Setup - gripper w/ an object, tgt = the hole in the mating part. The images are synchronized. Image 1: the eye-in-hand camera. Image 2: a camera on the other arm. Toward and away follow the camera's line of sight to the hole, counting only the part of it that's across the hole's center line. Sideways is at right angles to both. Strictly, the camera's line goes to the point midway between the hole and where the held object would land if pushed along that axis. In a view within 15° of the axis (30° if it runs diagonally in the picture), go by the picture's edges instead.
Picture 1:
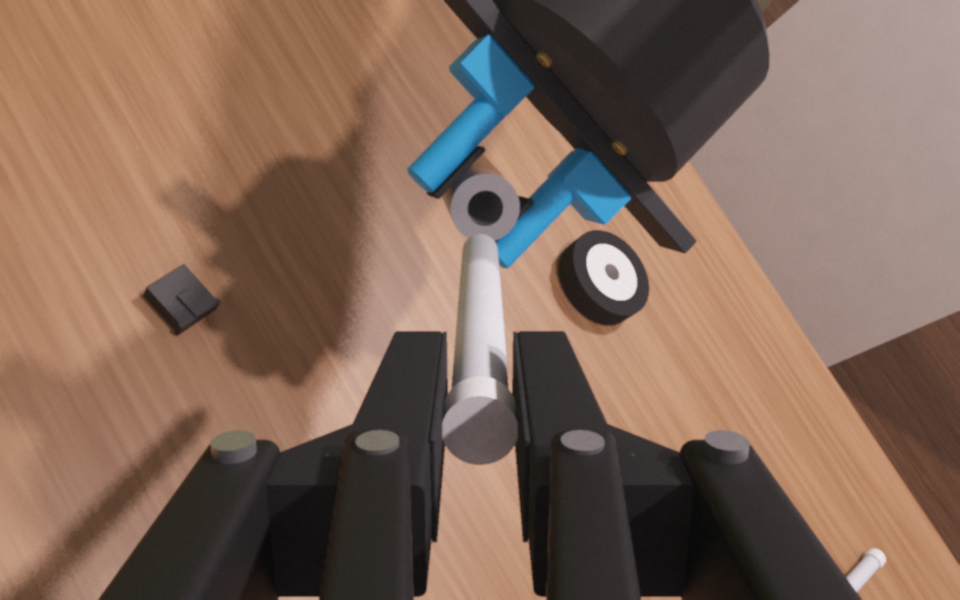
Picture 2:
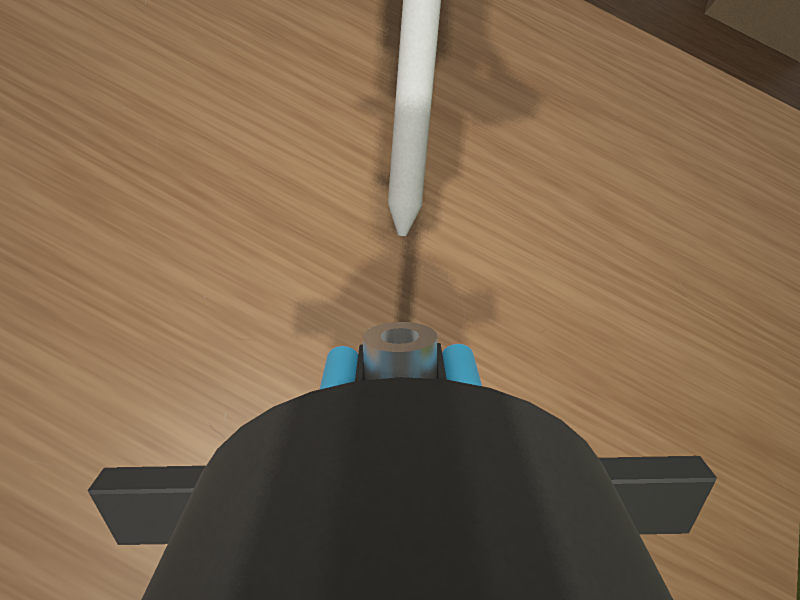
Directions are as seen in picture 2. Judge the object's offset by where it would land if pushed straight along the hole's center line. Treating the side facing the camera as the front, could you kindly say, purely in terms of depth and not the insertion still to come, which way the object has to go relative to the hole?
Toward the front
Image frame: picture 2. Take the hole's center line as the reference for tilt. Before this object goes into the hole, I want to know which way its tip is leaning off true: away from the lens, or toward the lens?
Toward the lens
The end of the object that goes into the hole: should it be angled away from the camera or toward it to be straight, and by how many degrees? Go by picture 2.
Away from the camera, 5°
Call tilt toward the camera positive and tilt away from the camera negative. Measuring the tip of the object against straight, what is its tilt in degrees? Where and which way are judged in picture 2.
+5°
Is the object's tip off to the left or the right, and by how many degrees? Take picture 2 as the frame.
The left, 6°
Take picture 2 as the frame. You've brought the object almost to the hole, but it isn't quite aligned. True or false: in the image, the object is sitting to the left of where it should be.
False
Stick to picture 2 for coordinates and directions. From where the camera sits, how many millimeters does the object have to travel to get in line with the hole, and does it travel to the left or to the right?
1.1 mm, to the left
